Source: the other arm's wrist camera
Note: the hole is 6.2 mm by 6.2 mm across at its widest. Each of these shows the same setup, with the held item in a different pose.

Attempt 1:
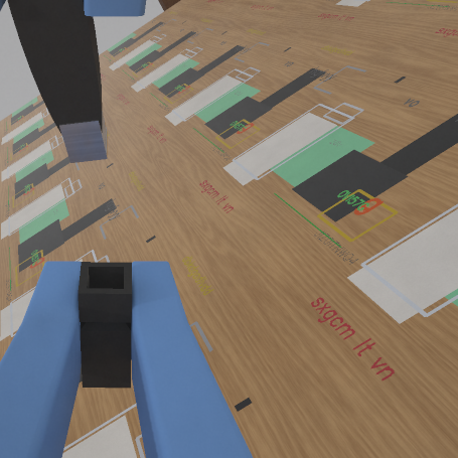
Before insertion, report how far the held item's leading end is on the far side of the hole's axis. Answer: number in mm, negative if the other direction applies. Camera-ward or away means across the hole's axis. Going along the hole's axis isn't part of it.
4.1
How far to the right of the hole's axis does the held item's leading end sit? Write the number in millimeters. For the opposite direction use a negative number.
-2.2
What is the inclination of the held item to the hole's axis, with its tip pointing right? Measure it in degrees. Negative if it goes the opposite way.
9

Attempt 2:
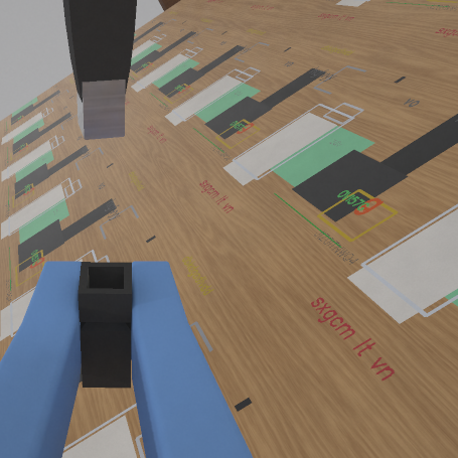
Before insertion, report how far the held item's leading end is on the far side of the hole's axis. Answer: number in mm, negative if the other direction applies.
-3.2
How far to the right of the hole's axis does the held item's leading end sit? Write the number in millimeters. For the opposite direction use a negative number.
-0.3
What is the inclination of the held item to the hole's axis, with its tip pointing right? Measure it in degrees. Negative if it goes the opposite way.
0

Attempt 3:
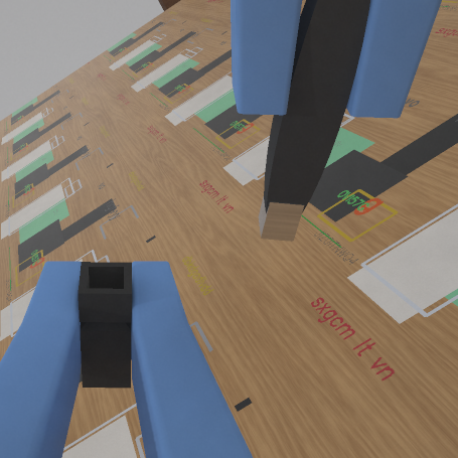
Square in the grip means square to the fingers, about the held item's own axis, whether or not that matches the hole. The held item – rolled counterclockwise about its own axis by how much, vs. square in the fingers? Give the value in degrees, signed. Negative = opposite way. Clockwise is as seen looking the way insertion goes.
0
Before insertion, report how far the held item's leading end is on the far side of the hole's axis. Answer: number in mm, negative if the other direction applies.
13.1
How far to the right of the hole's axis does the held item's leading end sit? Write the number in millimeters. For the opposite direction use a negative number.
28.7
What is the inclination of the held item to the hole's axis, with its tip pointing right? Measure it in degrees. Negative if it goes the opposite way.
-4

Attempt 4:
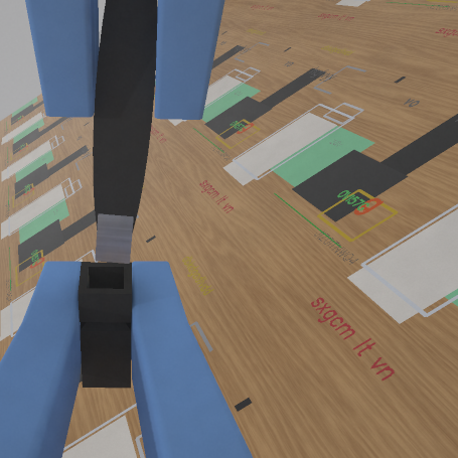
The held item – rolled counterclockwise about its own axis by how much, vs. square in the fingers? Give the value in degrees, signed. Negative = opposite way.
0
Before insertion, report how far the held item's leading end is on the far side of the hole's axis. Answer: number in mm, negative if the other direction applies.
1.3
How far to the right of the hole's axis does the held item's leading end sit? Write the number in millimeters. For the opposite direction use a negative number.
1.3
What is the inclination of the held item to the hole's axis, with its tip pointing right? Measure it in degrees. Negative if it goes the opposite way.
-5

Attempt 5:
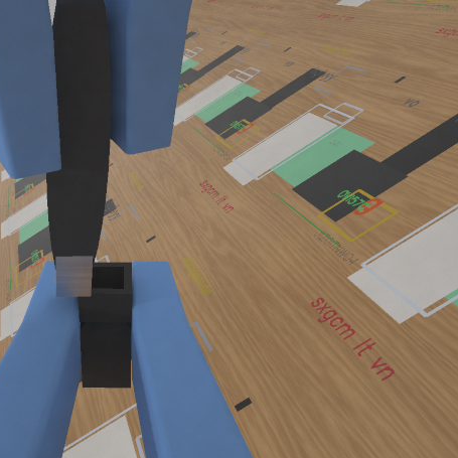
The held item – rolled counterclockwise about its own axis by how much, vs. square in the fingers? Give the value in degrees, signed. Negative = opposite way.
-19
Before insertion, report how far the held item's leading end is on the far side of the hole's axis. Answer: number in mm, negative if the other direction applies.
-2.6
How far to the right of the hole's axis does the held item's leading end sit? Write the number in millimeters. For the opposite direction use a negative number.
-5.6
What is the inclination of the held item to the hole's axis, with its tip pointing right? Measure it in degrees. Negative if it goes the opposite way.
-4

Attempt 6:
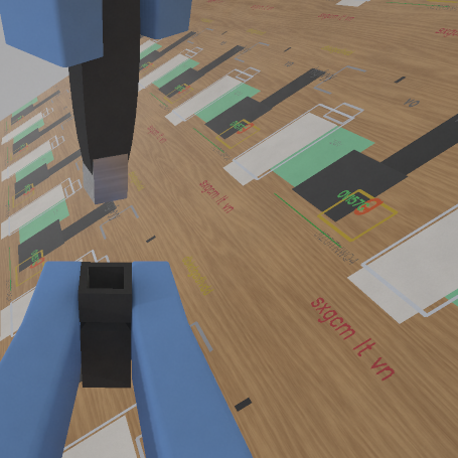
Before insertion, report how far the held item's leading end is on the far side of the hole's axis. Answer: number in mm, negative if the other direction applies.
6.1
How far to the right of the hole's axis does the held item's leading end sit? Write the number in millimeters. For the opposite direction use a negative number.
0.2
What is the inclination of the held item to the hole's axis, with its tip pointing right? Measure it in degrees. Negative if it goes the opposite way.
0

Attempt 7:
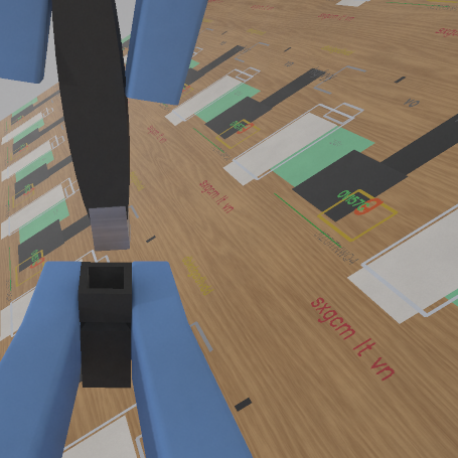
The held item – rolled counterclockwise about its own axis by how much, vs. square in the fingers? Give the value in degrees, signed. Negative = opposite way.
-2
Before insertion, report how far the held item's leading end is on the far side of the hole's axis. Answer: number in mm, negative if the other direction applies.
0.9
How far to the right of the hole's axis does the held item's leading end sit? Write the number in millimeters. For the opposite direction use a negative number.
1.3
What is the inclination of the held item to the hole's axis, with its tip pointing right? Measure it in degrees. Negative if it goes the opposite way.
5

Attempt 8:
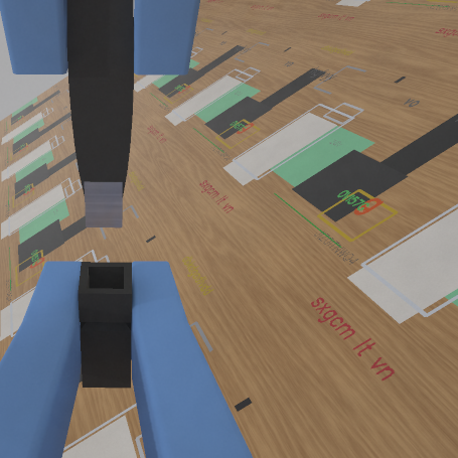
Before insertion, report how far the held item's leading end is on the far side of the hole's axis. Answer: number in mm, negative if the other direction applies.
0.0
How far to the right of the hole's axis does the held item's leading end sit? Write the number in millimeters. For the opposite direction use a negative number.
0.0
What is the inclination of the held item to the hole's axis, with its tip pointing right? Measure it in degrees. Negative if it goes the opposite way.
0
